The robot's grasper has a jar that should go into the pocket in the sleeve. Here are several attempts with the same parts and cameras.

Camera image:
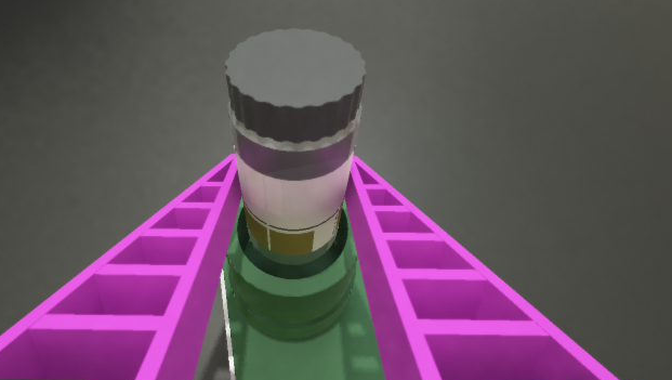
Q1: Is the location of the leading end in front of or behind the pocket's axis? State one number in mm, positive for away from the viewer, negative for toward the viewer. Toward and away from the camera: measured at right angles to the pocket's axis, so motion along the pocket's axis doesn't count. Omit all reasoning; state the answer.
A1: 0
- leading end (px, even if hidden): (292, 223)
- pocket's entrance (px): (292, 223)
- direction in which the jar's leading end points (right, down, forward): [-0.02, 0.70, 0.71]

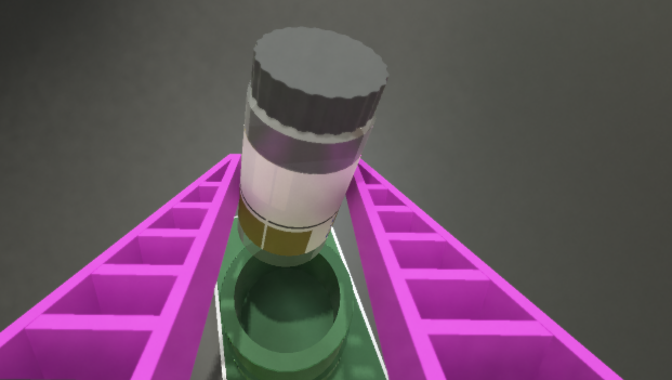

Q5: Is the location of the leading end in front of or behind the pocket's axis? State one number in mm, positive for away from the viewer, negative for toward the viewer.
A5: +18
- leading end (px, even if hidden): (282, 225)
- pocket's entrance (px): (287, 291)
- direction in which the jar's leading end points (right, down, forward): [-0.16, 0.73, 0.66]

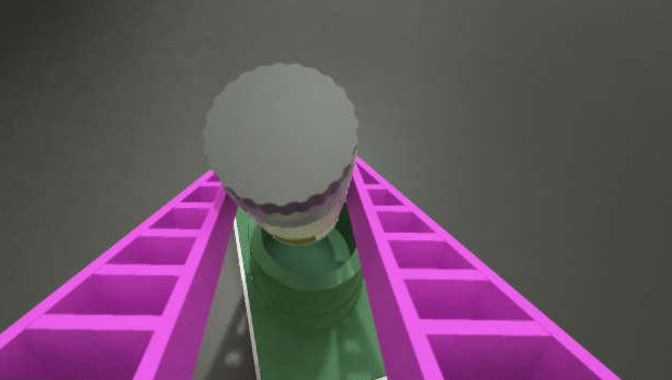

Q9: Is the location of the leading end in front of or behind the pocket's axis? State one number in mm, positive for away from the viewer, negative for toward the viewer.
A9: +2
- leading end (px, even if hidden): (299, 202)
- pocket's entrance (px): (309, 226)
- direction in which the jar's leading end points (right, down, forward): [0.06, 0.40, 0.92]
